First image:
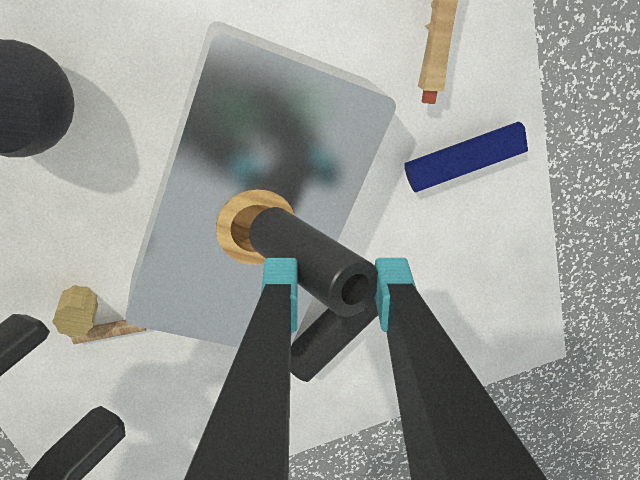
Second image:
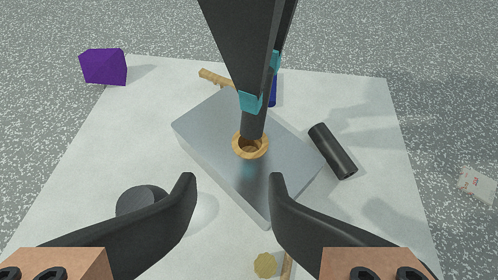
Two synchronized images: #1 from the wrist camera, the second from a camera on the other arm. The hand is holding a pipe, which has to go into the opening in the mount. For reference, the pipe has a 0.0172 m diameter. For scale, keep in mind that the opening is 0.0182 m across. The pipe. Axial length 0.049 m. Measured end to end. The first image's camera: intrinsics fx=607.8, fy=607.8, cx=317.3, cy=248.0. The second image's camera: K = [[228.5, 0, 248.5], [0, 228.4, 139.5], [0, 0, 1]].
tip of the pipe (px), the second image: [251, 133]
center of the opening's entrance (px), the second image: [250, 142]
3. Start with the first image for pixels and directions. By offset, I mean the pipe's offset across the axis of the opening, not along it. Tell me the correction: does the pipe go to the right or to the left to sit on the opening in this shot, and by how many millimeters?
To the left, 5 millimeters
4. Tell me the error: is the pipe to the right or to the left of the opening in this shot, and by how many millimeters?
To the right, 5 millimeters
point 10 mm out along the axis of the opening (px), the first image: [260, 241]
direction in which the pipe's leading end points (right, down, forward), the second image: [-0.12, 0.79, 0.60]
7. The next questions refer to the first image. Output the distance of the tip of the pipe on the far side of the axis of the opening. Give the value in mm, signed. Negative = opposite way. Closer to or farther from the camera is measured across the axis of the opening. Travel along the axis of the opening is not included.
0
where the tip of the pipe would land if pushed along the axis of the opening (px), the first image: [269, 224]
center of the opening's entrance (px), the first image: [257, 229]
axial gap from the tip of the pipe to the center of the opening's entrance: 5 mm
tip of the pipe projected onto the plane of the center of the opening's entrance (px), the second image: [250, 136]
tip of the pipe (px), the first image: [271, 231]
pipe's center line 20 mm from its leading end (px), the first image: [301, 252]
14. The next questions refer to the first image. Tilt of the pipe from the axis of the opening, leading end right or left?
left
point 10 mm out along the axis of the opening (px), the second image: [250, 134]
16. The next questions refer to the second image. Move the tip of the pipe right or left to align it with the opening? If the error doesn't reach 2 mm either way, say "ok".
ok
